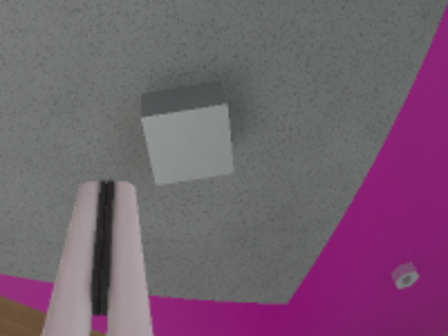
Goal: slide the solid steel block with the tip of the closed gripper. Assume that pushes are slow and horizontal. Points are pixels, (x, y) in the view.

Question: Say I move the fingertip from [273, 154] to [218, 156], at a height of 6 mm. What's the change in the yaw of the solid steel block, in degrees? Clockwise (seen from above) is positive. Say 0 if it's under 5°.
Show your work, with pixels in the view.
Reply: In the view, it goes mostly left.
The center of mass is at [188, 134]. Projected to the push's height, it's at [187, 129].
The push's line passes below the center of mass.
Pushing left, below the center of mass, turns it clockwise.
Answer: 20
